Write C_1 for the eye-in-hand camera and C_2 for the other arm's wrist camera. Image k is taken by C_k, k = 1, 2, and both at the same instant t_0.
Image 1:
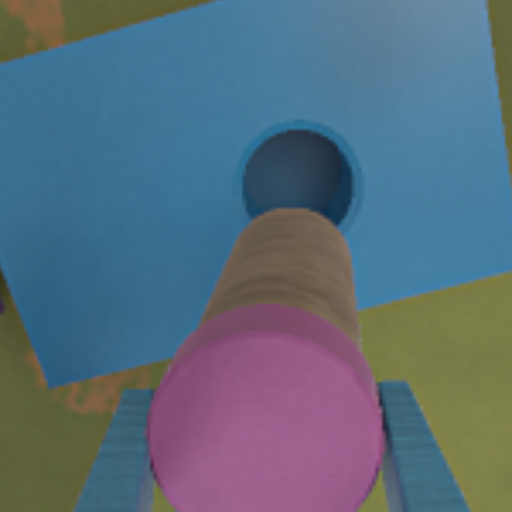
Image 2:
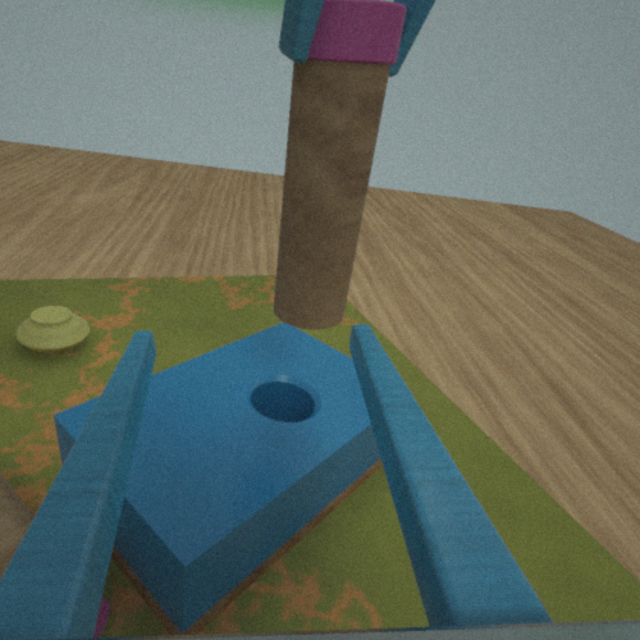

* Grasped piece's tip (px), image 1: (290, 269)
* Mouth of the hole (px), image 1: (298, 189)
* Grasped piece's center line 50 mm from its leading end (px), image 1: (276, 365)
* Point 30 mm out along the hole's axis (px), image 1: (305, 215)
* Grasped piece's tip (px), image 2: (308, 311)
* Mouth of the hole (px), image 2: (283, 396)
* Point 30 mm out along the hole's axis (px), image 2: (297, 326)
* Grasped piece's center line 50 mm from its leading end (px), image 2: (332, 130)
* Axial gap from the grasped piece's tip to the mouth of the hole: 39.9 mm
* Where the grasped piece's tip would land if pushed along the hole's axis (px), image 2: (288, 411)
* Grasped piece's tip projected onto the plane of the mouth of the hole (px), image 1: (284, 225)
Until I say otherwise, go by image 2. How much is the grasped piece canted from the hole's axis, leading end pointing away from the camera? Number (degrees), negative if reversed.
3
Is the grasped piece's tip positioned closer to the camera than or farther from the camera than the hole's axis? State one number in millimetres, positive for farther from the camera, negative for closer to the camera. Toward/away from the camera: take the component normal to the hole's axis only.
-7.6
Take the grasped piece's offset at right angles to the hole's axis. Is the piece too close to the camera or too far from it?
Too close
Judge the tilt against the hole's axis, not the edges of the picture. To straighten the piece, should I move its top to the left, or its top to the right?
Top to the right
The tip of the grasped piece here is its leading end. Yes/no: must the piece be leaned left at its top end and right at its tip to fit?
no
